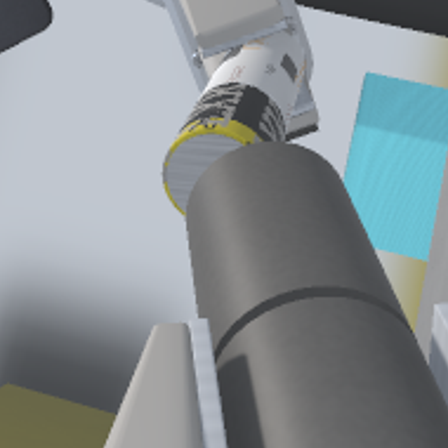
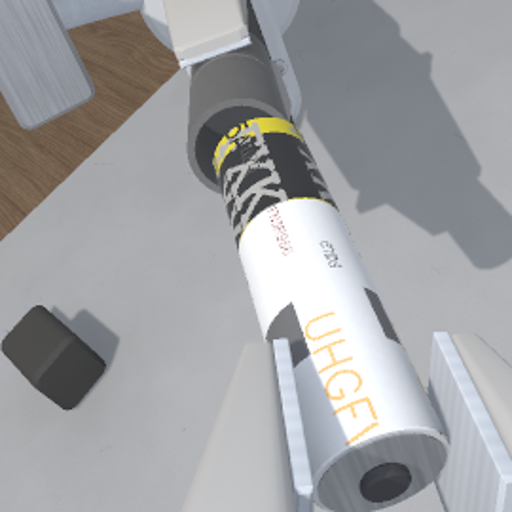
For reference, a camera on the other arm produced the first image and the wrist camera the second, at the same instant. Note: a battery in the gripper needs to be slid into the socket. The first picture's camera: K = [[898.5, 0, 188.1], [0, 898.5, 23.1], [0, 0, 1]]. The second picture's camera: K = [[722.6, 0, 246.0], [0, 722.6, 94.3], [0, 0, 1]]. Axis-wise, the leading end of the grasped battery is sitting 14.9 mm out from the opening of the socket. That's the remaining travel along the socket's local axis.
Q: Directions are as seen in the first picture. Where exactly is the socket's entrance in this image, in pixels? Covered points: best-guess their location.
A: (267,214)
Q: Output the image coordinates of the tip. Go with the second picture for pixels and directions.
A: (259,154)
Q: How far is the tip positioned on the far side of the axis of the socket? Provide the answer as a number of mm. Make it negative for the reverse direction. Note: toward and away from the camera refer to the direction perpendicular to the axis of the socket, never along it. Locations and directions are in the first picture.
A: 2.7
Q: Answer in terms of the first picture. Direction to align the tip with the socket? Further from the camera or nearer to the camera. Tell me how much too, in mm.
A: nearer, 2.7 mm
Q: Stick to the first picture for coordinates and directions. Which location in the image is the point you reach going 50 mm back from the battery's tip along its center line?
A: (266,62)
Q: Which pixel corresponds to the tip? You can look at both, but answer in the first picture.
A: (214,180)
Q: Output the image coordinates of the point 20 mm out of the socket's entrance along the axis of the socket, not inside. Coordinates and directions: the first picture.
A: (244,134)
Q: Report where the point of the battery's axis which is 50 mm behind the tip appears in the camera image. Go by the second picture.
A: (382,475)
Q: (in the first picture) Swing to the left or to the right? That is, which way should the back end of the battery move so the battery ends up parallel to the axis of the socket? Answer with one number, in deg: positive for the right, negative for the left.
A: -15.3
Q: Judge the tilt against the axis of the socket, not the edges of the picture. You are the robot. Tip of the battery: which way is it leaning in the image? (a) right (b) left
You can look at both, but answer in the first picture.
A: b
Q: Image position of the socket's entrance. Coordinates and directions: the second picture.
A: (241,149)
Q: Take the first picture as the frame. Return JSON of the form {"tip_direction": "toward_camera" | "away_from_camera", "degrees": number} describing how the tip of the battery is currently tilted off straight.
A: {"tip_direction": "toward_camera", "degrees": 7.9}
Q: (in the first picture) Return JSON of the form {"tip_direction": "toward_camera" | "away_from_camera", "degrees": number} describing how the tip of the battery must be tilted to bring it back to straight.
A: {"tip_direction": "away_from_camera", "degrees": 7.9}
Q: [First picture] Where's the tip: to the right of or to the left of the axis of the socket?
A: left
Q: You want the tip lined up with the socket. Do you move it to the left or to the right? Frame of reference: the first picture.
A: right
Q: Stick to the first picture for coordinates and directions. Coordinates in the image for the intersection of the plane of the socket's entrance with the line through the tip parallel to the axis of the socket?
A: (227,245)
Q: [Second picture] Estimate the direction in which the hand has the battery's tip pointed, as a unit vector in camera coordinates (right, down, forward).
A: [-0.22, -0.54, 0.81]
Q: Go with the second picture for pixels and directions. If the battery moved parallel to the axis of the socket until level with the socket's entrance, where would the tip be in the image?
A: (253,118)
